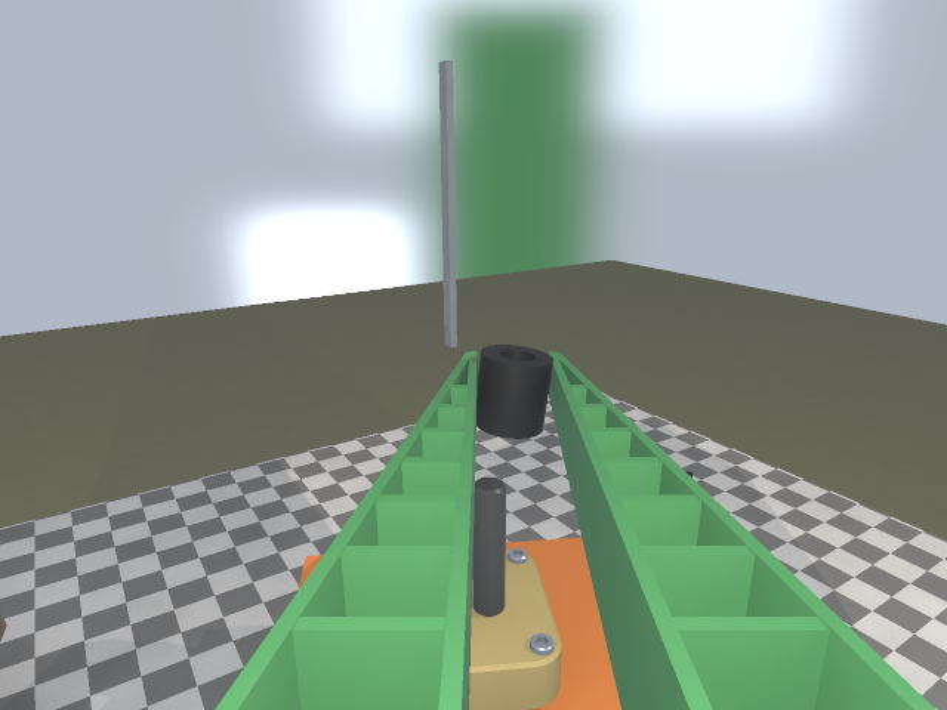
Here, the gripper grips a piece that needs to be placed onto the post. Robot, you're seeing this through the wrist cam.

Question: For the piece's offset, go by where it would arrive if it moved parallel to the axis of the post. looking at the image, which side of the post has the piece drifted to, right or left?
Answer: right
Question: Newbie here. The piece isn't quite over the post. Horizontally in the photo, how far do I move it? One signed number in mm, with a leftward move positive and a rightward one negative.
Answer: +4.6 mm
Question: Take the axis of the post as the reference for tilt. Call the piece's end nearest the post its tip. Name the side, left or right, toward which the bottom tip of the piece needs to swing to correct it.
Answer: right
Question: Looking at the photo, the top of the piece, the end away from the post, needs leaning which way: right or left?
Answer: left
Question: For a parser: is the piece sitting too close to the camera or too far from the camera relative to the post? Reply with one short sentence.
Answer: It is too far from the camera.
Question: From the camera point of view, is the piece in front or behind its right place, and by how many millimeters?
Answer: Behind, 7.4 mm
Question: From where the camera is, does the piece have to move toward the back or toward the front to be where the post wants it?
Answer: front
